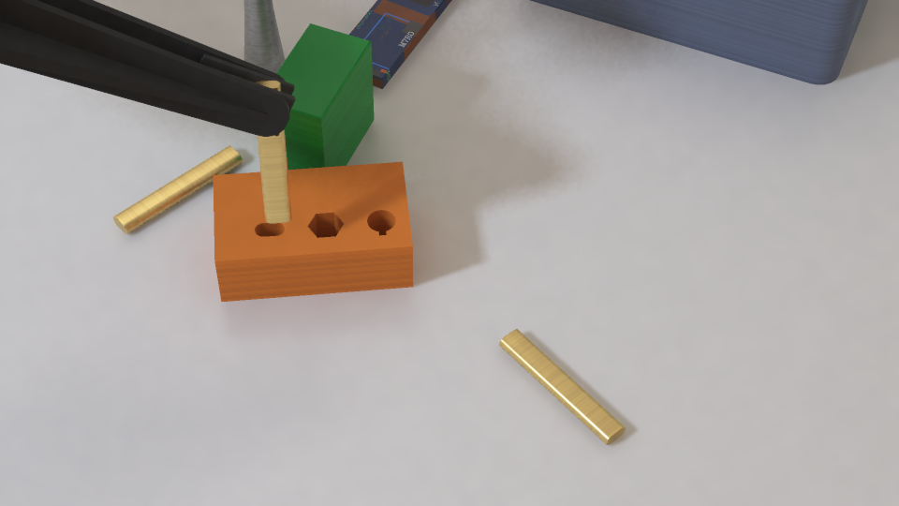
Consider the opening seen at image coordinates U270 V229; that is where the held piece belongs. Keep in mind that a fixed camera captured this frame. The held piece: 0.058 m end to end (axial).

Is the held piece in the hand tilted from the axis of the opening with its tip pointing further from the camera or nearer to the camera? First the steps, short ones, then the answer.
Tip at x=278, y=219
50 mm back along its center line: x=268, y=103
If it were straight, that would be at x=268, y=125
The difference has a component of 25.0 px further from the camera
At about 2.08 px/mm, that's 25.0 / 2.08 = 12.0 mm
Its back end leans asin(12.0 / 50) = 14° that way, so its tip points nearer to the camera
Answer: nearer

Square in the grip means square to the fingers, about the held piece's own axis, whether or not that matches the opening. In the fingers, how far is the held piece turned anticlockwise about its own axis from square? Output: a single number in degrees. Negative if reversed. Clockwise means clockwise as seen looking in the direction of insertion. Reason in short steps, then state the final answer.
Across its tip, its midline runs from x=265, y=220 to x=291, y=218
Square in the fingers, that would run from x=265, y=220 to x=291, y=218
So it's rolled about 0°
Answer: 0

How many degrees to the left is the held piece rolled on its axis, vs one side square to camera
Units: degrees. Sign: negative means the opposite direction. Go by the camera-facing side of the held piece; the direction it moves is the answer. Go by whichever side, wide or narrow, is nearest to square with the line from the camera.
+2

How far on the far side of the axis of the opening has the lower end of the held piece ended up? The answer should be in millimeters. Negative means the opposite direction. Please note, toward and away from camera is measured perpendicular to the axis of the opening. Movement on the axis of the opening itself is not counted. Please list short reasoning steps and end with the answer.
Tip at x=278, y=219, opening at x=270, y=229
Gap along the axis ≈ 14.4 mm
Pushed straight in, it lands at x=281, y=243
Its miss has a component of 15.8 px nearer to the camera
Scale that way ≈ 2.04 px/mm
Offset = 15.8 / 2.04 = 7.7 mm
Answer: -7.7
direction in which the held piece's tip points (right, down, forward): [0.01, 0.80, 0.60]
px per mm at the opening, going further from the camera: 2.0
